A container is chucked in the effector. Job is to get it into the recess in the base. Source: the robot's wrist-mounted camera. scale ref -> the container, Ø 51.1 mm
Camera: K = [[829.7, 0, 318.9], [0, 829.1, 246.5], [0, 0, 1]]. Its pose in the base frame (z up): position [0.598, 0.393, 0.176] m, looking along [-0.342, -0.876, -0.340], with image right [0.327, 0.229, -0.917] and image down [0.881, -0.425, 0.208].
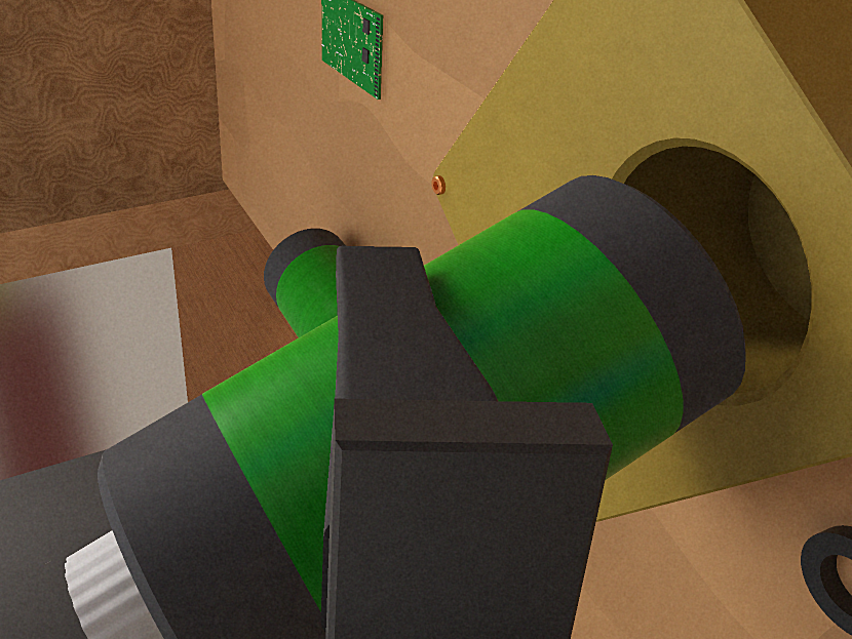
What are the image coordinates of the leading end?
(647, 284)

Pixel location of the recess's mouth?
(689, 272)

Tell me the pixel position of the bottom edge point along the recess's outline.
(732, 395)

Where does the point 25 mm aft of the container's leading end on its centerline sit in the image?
(546, 347)

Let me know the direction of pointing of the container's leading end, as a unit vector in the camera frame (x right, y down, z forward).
[0.86, -0.48, 0.19]

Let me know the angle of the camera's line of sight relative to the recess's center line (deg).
47

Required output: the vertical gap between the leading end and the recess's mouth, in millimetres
12.8

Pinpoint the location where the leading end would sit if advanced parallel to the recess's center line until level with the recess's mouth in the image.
(696, 270)

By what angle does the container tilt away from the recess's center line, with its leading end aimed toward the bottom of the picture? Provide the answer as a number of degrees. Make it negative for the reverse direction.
-15

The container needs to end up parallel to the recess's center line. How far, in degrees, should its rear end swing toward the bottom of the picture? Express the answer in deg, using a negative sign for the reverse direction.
-15

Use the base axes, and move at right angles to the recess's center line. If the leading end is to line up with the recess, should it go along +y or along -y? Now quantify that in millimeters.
2.1 mm -y

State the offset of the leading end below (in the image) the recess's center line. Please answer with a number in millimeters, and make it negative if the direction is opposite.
-0.1

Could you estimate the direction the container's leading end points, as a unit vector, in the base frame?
[-0.21, 0.23, -0.95]

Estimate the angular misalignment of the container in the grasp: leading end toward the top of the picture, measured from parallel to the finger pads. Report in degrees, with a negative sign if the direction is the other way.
22

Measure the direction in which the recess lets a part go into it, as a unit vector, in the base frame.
[0.00, 0.00, -1.00]

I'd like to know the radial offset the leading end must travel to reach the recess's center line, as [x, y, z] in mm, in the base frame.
[-0.4, -2.1, 0.0]

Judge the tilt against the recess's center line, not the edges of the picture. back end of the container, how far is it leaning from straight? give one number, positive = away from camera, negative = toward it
+11°

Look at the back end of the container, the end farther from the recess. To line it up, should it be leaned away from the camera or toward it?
Toward it

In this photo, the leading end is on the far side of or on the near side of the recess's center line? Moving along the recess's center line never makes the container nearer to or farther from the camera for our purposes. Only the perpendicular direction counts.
near side

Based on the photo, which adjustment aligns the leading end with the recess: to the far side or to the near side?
far side
